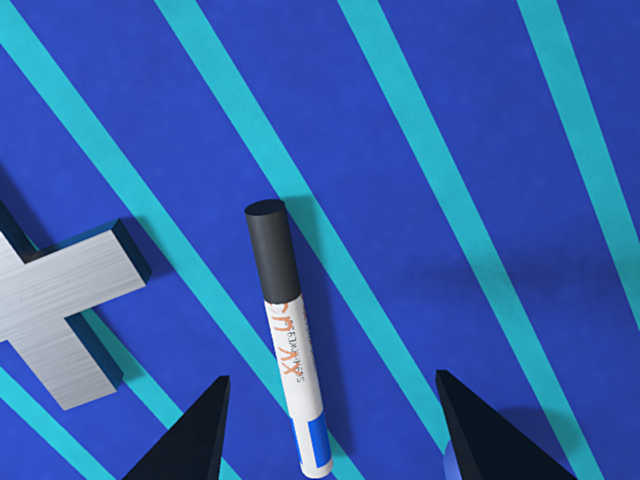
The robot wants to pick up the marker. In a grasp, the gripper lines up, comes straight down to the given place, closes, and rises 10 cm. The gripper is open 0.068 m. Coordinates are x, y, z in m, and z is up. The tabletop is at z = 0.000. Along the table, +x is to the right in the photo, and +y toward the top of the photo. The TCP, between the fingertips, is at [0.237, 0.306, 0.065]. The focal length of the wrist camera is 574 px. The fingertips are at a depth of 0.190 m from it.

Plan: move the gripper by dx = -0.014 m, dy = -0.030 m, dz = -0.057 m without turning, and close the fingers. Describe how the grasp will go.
It's held firmly, and lifts cleanly.

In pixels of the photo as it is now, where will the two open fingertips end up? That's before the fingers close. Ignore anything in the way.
[217, 349] and [371, 345]

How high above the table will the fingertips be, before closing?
0.008 m
